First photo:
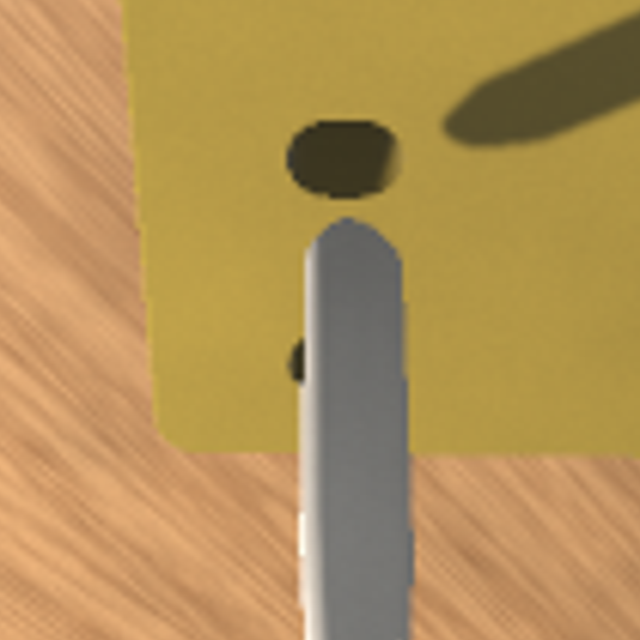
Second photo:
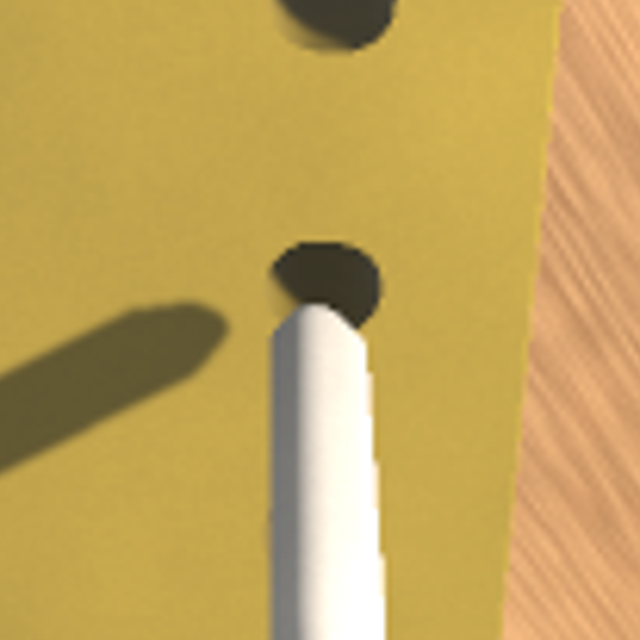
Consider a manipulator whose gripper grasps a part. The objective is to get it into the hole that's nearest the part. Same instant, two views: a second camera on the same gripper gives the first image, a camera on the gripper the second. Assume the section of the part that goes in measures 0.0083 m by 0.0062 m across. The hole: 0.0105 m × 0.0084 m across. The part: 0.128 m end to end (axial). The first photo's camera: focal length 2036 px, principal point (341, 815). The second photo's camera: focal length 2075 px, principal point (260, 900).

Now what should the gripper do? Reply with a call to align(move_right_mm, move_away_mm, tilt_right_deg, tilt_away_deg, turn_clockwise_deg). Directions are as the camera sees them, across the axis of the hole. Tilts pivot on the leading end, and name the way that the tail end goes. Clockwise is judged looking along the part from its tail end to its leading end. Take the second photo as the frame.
align(0.7, 0.5, 1, -10, -23)
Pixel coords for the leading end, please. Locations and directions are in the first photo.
(354, 240)
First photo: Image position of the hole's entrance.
(345, 159)
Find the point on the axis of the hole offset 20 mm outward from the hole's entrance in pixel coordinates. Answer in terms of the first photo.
(346, 310)
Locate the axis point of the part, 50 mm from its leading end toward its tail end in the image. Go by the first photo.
(357, 610)
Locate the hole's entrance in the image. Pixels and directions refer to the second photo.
(323, 289)
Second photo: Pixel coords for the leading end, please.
(317, 326)
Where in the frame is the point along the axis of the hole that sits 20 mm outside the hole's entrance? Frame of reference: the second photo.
(328, 374)
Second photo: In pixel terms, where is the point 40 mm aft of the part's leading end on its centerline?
(328, 617)
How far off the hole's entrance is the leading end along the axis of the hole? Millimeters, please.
10.5 mm
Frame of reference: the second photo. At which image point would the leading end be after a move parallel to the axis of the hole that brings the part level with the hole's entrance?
(315, 284)
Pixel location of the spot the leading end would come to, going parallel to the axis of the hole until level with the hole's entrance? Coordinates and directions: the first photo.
(353, 163)
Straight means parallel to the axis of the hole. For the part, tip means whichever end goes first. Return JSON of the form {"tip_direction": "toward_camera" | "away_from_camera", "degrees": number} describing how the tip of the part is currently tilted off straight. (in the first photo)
{"tip_direction": "away_from_camera", "degrees": 10}
